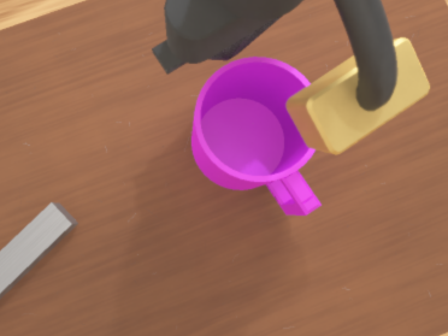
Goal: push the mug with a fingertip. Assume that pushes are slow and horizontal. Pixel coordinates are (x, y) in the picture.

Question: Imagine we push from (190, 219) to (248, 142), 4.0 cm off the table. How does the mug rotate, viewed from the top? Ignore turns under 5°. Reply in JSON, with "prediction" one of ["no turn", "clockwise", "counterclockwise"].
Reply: {"prediction": "no turn"}
